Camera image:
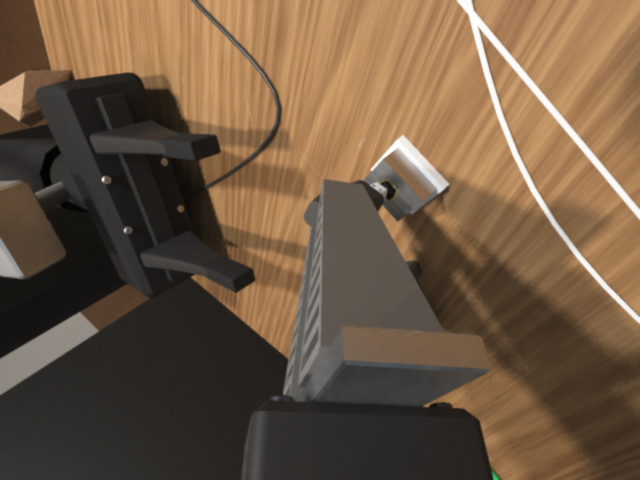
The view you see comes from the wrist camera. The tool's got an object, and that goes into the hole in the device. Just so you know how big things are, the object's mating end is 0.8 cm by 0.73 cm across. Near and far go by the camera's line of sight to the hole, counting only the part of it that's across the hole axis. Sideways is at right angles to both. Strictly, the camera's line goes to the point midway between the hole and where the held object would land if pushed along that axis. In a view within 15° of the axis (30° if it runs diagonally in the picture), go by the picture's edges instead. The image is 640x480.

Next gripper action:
Tilt the object's tail end 6° down in the image and 19° away from the camera, pivoting on its leading end. Turn it 15° clockwise, as seen from its tail end. Shift the object 1.8 mm down in the image and 1.0 mm away from the camera. Then guide it straight in.
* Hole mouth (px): (387, 189)
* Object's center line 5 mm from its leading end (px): (373, 194)
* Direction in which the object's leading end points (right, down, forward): [0.53, -0.29, 0.80]
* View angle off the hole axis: 43°
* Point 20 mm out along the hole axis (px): (362, 211)
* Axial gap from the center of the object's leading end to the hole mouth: 6.6 mm
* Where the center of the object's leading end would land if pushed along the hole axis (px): (386, 185)
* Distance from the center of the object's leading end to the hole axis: 2.1 mm
